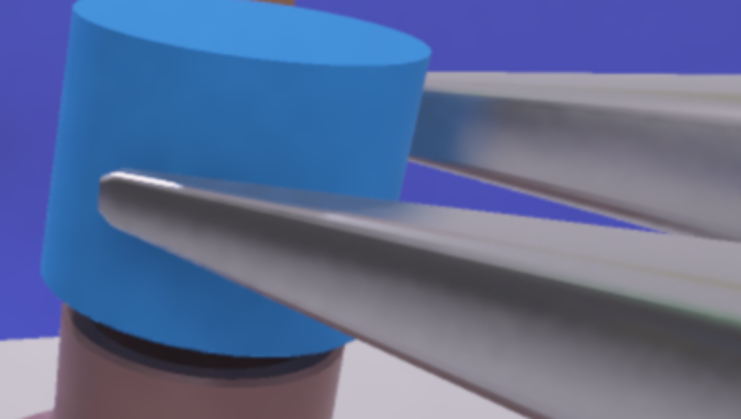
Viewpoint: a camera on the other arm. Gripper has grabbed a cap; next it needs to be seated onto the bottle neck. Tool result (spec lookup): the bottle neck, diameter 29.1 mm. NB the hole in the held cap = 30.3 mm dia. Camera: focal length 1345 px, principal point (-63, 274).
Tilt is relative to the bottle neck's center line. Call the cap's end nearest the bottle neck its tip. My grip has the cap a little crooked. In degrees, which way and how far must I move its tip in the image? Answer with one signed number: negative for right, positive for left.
-3°
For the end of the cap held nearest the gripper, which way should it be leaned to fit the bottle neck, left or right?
left
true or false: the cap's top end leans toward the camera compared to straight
false
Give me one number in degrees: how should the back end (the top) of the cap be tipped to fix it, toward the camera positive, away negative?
+4°
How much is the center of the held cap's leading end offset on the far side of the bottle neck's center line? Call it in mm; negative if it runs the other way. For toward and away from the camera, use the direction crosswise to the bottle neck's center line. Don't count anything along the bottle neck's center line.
0
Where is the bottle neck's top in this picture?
(201, 314)
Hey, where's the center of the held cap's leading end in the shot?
(202, 289)
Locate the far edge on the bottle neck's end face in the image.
(208, 262)
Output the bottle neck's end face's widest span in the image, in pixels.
274 px
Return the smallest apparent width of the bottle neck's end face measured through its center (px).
115 px
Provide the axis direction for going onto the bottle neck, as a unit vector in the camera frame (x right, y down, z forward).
[-0.03, 0.91, 0.41]
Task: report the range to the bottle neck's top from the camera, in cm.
14.2 cm
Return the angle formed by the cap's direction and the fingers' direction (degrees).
89 deg
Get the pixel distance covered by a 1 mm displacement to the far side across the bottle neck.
4.1
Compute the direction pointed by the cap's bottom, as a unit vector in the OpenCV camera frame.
[-0.09, 0.93, 0.36]
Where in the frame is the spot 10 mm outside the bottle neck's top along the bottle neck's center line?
(212, 225)
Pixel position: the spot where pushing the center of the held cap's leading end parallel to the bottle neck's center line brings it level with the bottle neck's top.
(199, 315)
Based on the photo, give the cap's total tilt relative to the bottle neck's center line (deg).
5 deg
